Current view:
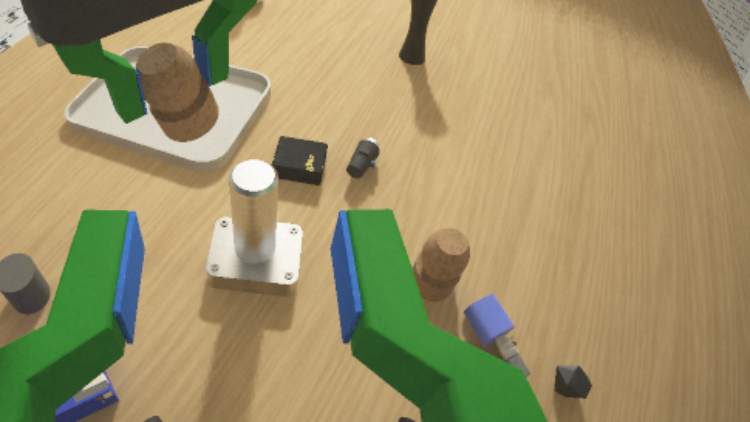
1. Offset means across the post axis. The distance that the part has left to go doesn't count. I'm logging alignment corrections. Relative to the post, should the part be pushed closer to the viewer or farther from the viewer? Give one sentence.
It should be pushed closer to the viewer.

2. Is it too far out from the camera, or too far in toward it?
Too far out from the camera, 21.3 mm.

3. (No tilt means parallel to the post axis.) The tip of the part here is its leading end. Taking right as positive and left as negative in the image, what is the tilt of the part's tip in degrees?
14°

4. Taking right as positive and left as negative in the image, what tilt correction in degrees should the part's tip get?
-14°

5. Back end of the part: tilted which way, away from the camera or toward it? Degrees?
Toward the camera, 10°

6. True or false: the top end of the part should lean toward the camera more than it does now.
False

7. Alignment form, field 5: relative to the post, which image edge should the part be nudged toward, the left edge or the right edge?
Right edge

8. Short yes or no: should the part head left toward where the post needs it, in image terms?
No
